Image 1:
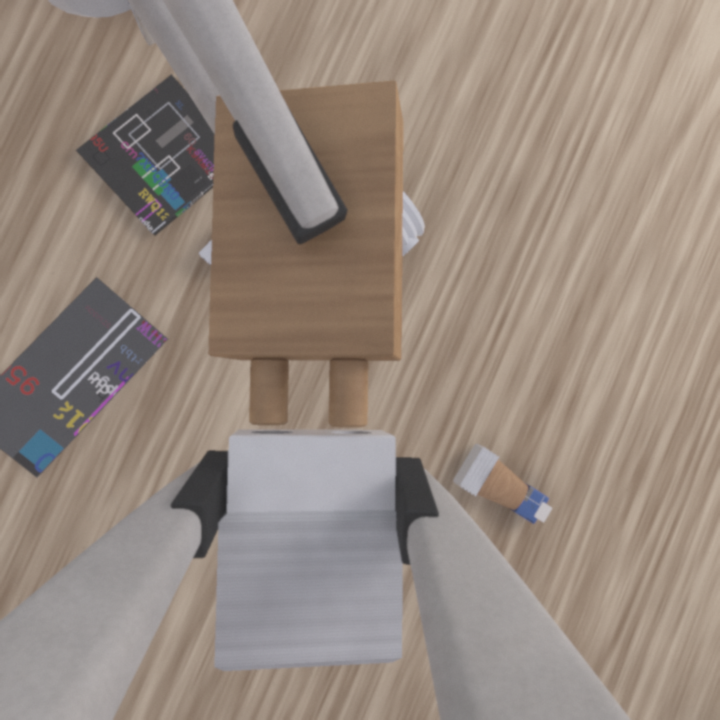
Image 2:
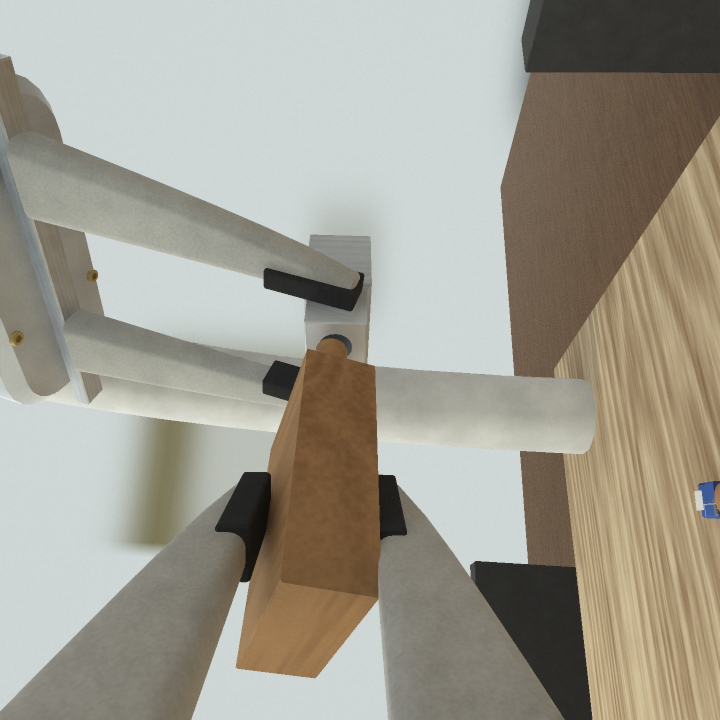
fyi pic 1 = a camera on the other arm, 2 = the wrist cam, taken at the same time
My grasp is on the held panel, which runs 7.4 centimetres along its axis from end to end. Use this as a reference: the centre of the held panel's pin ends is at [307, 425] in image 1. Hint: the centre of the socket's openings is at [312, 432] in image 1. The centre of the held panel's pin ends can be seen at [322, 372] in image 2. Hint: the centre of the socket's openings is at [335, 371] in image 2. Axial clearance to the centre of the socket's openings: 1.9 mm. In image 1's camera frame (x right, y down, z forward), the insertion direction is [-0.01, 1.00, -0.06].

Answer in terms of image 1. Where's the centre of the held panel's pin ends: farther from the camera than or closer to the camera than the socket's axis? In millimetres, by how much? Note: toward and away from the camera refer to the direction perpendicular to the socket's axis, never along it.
Closer, 3.8 mm

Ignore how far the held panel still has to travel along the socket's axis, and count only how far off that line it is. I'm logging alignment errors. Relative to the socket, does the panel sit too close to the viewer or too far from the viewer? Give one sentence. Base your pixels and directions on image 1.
It sits too close to the viewer.

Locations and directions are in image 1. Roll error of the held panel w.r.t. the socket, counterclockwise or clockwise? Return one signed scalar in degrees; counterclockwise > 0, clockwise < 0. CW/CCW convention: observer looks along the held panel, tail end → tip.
-17.0

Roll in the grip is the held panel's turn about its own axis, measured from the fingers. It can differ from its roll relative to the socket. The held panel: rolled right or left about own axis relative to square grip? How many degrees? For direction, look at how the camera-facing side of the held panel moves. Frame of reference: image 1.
Left, 17.0°

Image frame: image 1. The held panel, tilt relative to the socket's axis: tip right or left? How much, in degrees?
0.0°

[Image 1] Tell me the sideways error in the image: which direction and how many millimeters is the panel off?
Left, 1.1 mm
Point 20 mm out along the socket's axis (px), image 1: [313, 346]
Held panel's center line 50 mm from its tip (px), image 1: [311, 208]
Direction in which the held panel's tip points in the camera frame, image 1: [-0.01, 1.00, -0.06]
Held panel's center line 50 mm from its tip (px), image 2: [309, 524]
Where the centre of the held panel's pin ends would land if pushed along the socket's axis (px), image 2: [322, 367]
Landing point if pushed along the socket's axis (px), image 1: [307, 433]

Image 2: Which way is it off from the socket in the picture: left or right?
Left

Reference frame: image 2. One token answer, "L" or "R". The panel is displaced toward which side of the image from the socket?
L
